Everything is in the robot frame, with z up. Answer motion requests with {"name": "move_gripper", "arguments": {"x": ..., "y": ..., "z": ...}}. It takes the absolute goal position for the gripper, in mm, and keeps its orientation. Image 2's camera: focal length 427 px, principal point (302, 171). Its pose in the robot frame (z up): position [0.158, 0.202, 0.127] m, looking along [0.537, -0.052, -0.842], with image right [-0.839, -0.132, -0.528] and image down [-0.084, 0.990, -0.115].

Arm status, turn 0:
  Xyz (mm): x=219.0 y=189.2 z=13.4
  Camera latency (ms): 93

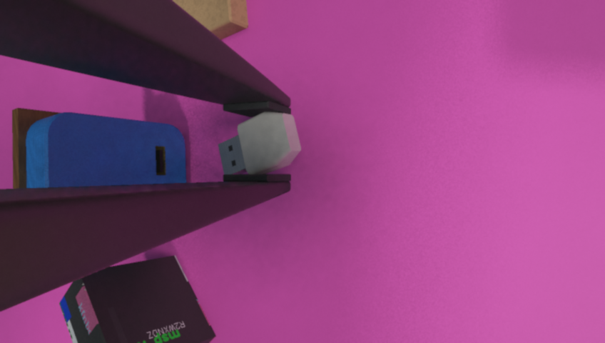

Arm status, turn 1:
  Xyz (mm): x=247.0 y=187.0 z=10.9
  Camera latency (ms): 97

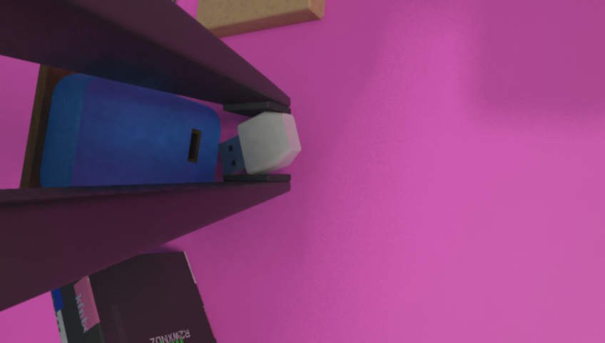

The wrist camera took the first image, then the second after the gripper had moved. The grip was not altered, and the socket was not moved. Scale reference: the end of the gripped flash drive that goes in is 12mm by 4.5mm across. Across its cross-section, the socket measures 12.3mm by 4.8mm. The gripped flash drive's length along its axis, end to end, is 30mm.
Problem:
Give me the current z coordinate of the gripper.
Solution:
10.9
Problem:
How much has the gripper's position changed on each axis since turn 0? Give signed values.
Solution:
x=28.0 y=-2.2 z=-2.5
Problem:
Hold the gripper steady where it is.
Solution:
{"name": "move_gripper", "arguments": {"x": 247.0, "y": 187.0, "z": 10.9}}
